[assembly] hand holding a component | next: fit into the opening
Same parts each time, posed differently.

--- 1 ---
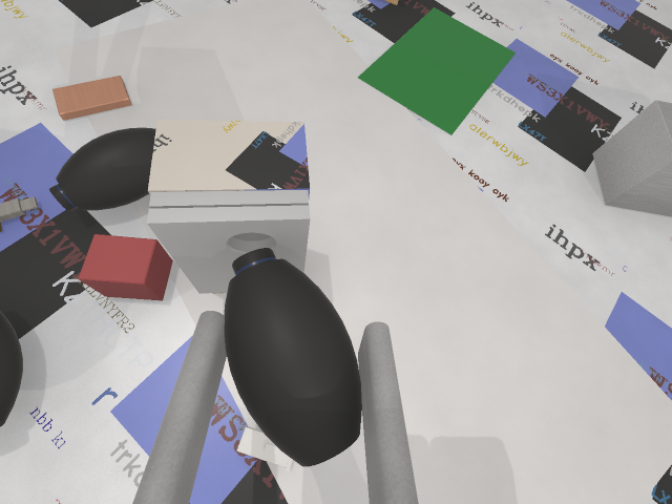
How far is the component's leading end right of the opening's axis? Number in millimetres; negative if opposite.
0.0
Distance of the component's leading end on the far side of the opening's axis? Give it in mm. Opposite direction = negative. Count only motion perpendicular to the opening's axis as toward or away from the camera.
0.0
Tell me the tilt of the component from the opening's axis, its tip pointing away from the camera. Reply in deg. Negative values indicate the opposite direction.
-7
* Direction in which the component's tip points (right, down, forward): [-0.41, -0.89, 0.19]
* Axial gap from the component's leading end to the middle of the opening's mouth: 5.2 mm

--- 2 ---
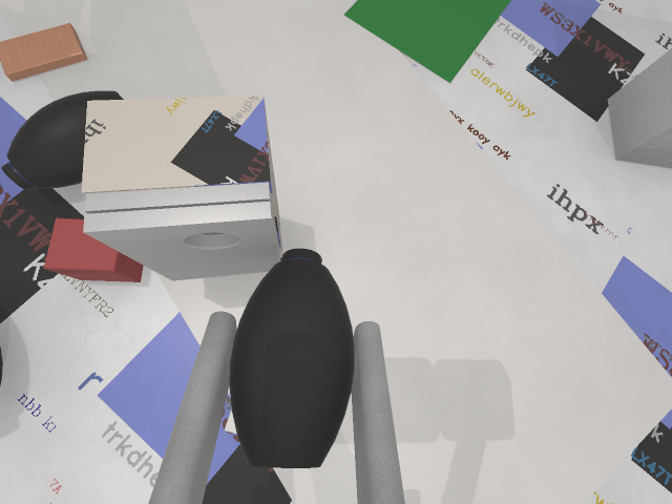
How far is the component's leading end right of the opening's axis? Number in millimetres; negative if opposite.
30.9
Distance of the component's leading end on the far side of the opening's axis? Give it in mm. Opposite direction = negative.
14.9
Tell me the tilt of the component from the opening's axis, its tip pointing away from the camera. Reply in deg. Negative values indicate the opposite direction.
12
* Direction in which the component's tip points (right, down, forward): [0.03, -0.88, 0.47]
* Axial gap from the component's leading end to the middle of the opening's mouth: 3.8 mm

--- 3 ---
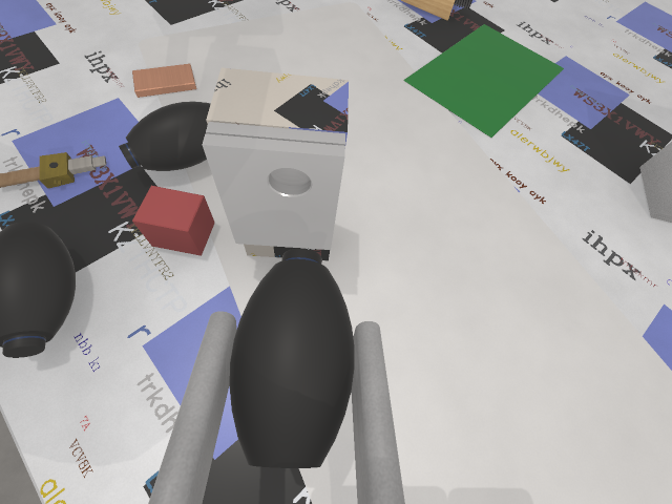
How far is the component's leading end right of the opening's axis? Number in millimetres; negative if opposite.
7.8
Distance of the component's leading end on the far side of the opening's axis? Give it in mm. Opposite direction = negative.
8.4
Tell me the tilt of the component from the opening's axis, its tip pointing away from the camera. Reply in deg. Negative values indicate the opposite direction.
0
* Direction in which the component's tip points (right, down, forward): [0.03, -0.88, 0.47]
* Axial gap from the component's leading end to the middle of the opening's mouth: 28.5 mm

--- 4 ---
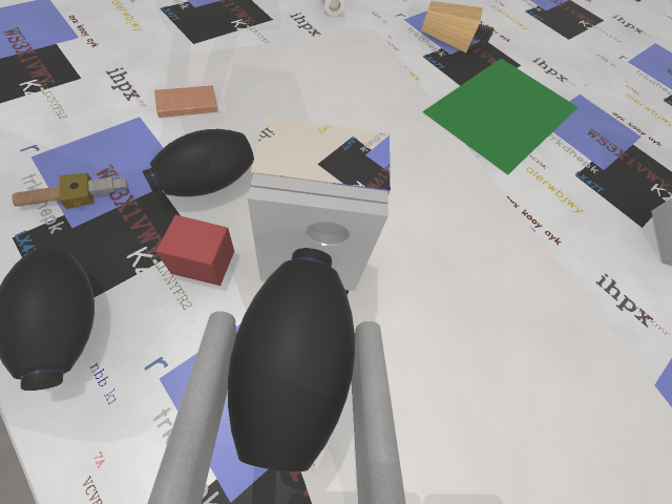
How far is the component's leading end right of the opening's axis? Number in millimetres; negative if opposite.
-5.0
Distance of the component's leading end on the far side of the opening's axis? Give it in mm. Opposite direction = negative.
-1.4
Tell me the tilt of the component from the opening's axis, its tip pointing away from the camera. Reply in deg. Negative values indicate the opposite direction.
-5
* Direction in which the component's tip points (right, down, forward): [0.14, -0.90, 0.41]
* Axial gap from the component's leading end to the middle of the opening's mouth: 11.3 mm

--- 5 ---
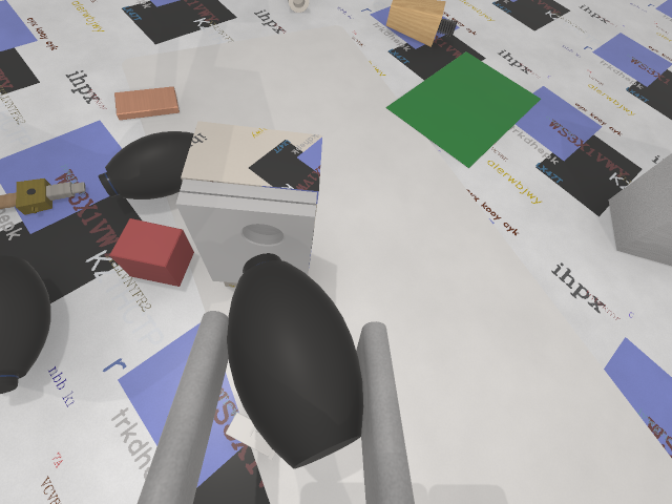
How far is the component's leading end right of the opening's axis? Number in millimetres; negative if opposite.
1.2
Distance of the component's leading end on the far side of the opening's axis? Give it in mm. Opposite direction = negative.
-2.0
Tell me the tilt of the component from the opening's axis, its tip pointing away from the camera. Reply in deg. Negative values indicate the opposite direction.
12
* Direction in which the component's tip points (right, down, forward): [-0.39, -0.77, 0.51]
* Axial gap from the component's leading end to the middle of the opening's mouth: 14.4 mm

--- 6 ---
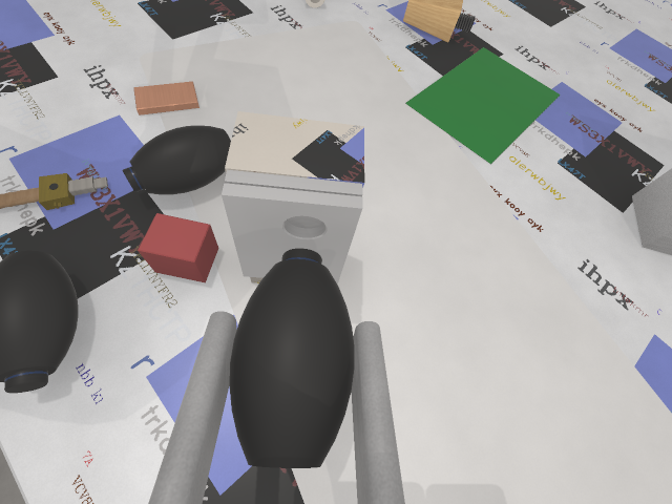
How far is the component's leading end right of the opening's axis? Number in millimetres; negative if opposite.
0.0
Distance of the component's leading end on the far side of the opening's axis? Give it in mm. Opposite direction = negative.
0.0
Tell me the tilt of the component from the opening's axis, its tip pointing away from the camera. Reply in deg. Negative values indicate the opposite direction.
0
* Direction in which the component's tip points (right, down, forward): [0.03, -0.88, 0.47]
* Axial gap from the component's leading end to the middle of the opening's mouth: 13.2 mm

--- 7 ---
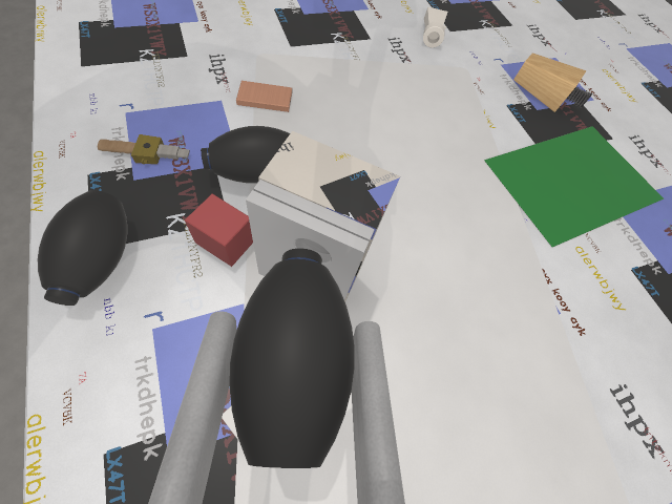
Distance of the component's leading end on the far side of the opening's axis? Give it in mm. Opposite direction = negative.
-11.0
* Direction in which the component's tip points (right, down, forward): [0.03, -0.88, 0.47]
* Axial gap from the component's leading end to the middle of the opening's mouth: 9.6 mm

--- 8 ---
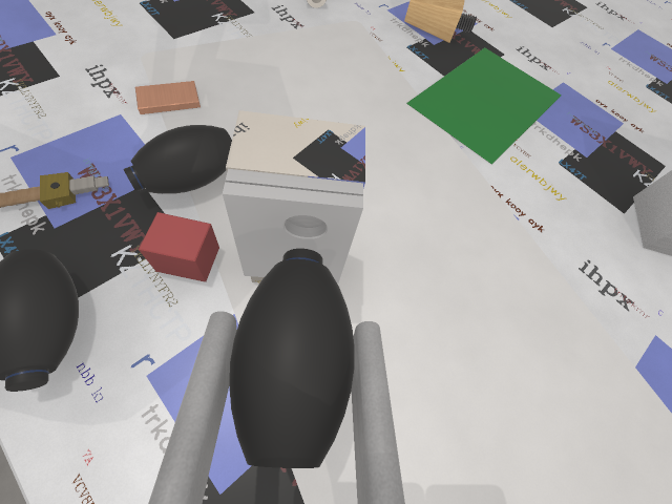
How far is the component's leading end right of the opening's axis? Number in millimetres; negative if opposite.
0.1
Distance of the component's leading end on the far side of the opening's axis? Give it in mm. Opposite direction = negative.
0.2
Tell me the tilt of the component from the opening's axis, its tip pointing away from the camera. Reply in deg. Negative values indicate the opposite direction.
0
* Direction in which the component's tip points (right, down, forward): [0.04, -0.88, 0.47]
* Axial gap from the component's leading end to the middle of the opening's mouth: 13.4 mm
